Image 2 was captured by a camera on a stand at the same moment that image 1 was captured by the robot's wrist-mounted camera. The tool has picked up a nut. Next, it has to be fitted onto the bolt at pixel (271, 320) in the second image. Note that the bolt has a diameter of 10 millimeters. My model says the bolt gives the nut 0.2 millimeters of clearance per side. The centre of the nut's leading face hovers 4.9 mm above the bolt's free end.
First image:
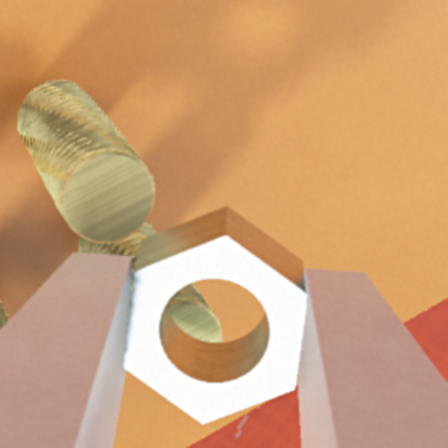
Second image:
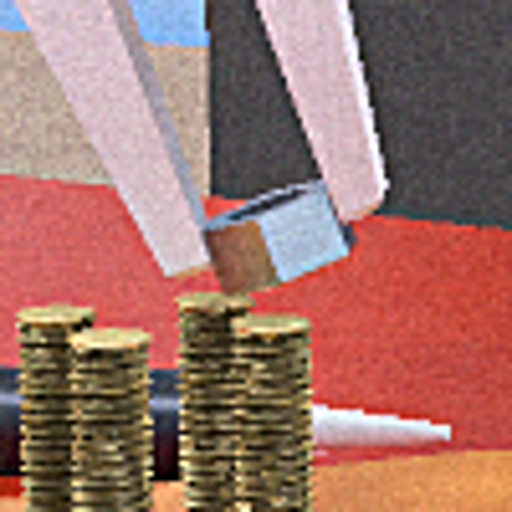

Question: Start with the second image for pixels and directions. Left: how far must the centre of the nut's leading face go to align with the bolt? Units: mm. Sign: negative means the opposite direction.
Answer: 3

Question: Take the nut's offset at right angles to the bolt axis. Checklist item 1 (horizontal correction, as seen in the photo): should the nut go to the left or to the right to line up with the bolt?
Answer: Left

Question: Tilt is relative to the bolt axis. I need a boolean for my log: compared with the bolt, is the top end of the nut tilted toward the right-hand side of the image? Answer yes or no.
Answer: no

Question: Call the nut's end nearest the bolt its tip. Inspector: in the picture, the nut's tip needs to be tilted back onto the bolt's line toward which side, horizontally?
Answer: Left

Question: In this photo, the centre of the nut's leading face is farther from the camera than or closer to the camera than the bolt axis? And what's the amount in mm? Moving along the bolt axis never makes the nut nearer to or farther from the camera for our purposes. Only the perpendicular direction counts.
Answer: Farther, 8 mm

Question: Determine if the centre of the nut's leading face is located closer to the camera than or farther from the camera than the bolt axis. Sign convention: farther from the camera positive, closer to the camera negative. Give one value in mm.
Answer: 8

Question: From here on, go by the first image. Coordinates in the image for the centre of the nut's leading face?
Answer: (216, 293)

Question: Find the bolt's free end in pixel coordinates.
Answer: (179, 345)

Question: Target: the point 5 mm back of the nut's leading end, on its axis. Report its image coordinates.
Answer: (215, 314)

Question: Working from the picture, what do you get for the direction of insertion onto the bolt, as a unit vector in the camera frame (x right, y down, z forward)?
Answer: [-0.27, -0.15, 0.95]

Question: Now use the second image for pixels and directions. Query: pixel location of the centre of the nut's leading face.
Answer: (291, 269)

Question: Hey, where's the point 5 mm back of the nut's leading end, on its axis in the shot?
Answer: (277, 231)

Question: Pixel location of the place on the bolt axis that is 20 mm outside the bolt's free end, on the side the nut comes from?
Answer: (267, 154)

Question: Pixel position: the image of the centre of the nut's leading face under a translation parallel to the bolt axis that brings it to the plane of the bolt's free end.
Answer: (292, 309)

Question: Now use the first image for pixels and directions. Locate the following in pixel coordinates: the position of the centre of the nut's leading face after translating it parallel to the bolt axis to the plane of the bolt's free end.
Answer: (202, 273)

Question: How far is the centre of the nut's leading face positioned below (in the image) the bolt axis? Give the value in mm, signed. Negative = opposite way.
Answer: -8

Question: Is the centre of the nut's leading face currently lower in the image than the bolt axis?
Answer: No
